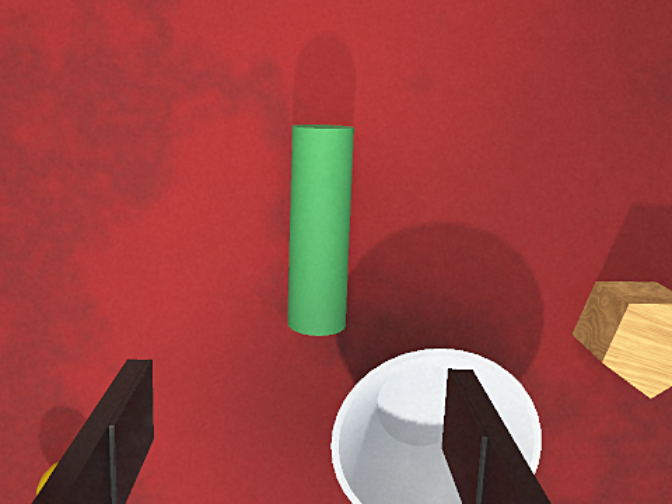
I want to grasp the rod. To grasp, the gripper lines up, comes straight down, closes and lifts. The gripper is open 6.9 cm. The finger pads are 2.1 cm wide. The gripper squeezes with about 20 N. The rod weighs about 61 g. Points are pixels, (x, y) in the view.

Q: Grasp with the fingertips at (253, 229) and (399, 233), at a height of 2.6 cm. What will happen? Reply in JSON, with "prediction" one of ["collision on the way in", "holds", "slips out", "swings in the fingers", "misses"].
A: {"prediction": "slips out"}
